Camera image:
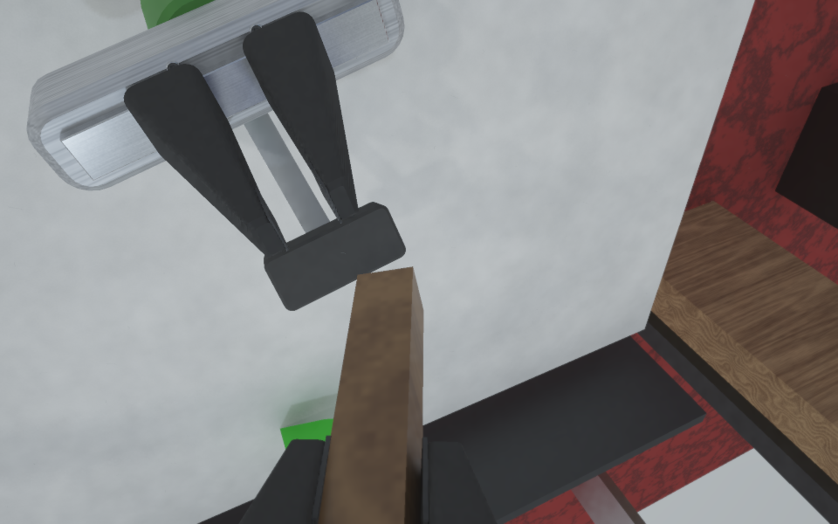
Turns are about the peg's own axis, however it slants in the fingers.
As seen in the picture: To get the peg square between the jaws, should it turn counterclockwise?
no
